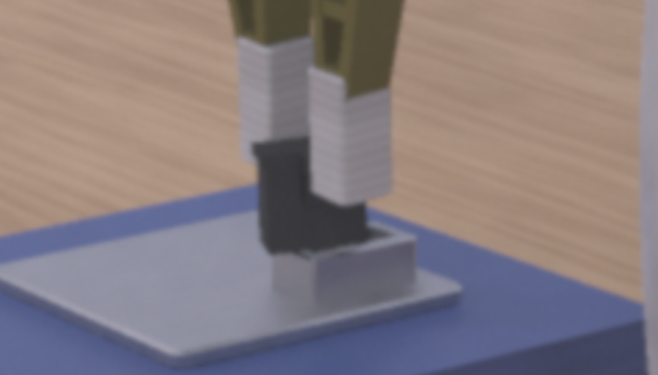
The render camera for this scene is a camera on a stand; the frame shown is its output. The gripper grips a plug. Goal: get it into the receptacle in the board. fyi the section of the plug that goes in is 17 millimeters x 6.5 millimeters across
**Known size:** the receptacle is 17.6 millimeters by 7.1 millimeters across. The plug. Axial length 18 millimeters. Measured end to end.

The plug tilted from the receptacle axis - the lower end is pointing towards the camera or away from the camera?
Away

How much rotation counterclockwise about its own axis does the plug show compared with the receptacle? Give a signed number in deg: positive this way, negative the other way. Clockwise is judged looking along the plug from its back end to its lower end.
-23

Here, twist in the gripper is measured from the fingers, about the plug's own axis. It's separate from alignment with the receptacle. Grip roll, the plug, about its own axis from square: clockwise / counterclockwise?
Clockwise

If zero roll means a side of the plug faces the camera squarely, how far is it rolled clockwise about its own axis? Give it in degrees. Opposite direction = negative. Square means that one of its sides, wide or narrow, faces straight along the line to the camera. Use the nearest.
-14

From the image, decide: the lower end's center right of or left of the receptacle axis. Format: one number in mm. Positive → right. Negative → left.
-5.1

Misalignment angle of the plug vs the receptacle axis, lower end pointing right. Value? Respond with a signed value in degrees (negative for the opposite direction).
1

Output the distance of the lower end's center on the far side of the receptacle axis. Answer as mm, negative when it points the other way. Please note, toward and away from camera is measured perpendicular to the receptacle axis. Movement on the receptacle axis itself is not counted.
-6.7

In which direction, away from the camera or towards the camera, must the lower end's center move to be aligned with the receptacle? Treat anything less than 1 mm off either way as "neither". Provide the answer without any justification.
Away
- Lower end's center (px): (313, 243)
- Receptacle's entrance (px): (344, 239)
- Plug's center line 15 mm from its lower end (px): (311, 159)
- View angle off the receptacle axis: 73°
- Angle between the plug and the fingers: 0°
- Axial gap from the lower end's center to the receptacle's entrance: 1.3 mm
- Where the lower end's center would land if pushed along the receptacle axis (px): (313, 251)
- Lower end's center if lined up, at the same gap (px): (344, 232)
